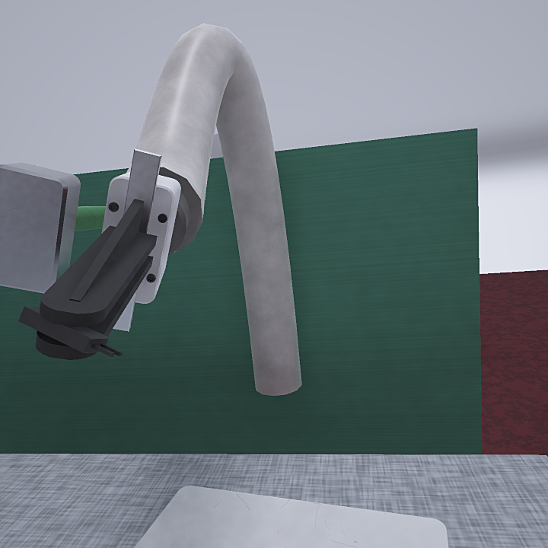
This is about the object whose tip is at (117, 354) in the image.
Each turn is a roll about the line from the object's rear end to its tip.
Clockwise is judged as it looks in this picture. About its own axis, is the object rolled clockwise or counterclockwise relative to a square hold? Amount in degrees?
clockwise, 18 deg
